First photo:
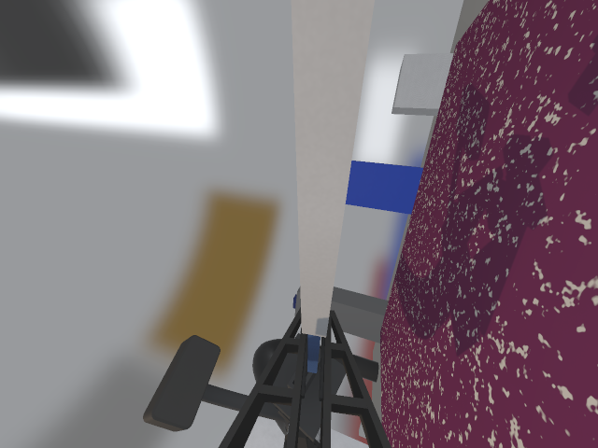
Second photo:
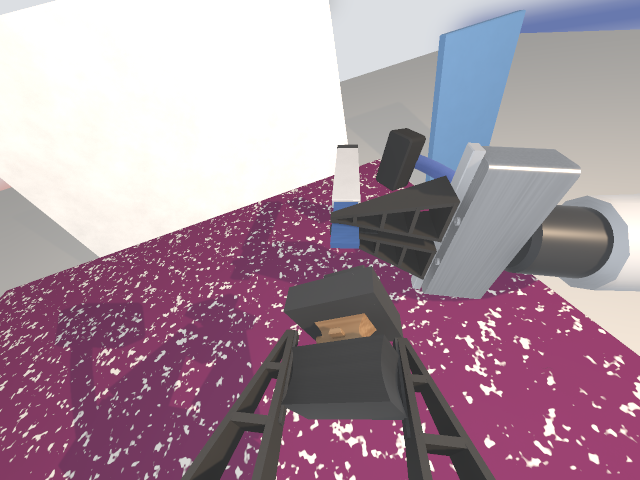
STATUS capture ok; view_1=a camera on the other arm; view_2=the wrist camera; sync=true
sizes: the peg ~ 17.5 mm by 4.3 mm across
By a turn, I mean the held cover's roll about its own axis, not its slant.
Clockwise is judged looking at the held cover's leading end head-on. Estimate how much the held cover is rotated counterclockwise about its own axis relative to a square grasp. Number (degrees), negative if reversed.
-25
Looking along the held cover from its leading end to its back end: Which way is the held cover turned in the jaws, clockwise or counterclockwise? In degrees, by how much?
Clockwise, 25°
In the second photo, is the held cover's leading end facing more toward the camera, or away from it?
Away
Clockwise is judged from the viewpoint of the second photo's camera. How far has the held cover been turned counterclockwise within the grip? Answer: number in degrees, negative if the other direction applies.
25
